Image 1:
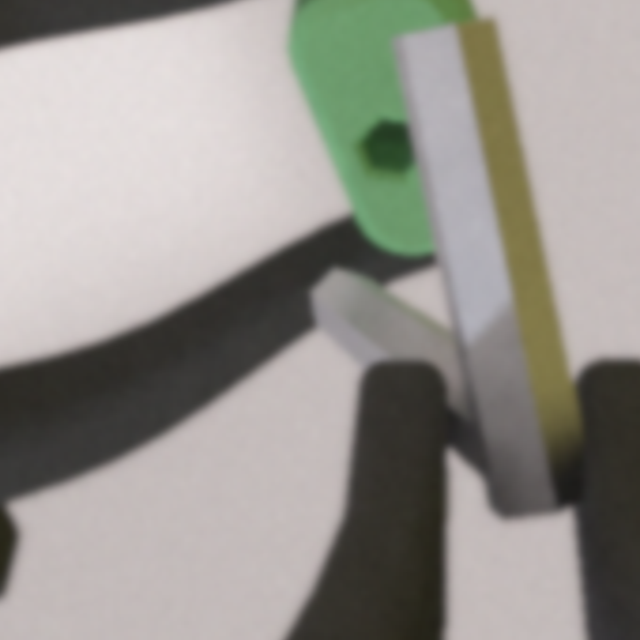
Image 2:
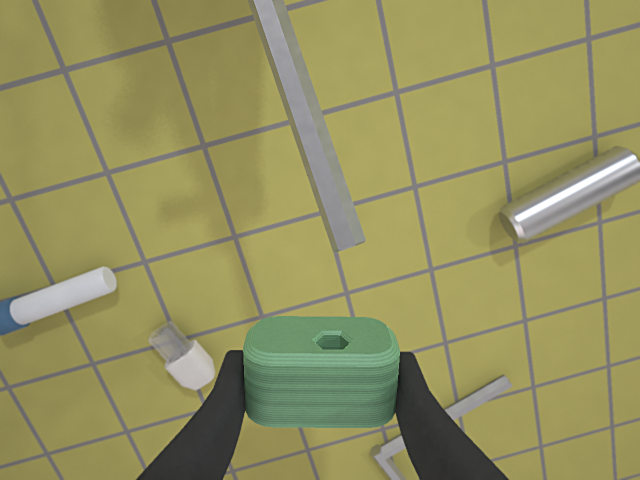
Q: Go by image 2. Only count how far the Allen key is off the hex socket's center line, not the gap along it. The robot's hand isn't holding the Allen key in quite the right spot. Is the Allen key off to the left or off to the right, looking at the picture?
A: It's off to the right.
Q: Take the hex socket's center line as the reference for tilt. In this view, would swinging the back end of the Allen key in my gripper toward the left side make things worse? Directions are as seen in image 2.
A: Yes
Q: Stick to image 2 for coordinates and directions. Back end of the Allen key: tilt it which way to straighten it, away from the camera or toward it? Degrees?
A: Toward the camera, 18.9°
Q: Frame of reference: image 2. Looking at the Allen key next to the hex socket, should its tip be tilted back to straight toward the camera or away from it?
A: Its tip should be tilted back away from the camera.
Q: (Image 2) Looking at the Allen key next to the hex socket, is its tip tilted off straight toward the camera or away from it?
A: Its tip is tilted off toward the camera.
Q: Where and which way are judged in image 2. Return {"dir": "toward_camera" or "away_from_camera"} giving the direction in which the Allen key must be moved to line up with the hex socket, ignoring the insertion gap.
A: {"dir": "away_from_camera"}
